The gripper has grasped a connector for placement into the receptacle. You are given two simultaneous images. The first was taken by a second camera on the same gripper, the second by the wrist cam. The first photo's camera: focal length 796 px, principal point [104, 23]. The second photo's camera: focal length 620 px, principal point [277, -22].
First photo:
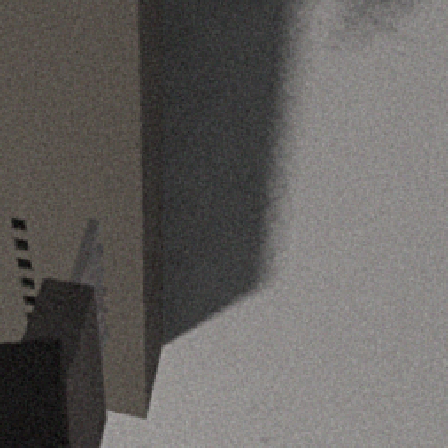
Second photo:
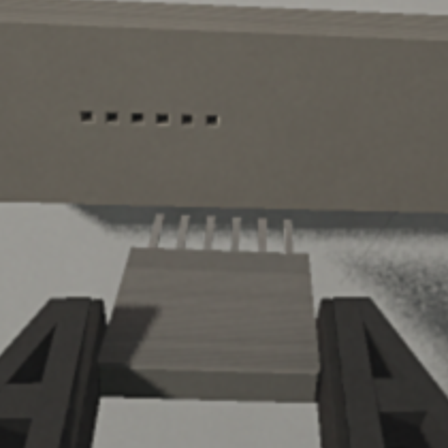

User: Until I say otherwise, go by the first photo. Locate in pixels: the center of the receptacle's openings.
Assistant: [26, 273]
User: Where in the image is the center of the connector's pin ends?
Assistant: [100, 278]
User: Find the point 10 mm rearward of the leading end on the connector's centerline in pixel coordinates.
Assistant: [73, 370]
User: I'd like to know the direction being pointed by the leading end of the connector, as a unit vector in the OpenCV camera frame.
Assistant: [0.24, -0.59, 0.77]
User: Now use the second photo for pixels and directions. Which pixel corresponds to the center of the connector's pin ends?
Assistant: [223, 220]
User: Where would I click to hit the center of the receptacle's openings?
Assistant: [150, 119]
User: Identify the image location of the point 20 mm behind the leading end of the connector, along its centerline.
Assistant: [212, 345]
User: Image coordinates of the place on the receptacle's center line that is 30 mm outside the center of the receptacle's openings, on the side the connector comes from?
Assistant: [103, 277]
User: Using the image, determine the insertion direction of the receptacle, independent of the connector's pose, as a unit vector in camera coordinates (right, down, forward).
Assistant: [-0.05, -0.28, 0.96]
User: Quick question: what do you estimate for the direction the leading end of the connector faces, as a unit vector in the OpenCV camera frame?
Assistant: [-0.02, -0.29, 0.96]
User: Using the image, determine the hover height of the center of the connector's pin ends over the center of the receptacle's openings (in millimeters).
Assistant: 7 mm
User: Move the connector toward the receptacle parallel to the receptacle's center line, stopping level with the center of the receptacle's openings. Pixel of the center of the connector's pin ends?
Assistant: [225, 190]
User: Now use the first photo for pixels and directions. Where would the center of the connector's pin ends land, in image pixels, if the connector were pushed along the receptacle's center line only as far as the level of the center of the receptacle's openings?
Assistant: [116, 228]
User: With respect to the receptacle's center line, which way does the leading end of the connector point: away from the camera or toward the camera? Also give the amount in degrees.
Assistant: Toward, 1.4 degrees
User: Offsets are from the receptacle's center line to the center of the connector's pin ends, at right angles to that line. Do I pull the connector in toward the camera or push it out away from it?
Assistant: Push it out away from the camera, 14 mm.
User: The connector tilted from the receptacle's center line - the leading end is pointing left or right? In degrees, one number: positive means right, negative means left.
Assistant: -1.2
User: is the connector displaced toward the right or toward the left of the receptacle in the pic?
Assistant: toward the right
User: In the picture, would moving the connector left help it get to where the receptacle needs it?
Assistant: Yes
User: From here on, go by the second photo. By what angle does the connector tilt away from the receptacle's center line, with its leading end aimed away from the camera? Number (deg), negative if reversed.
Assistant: -0.9
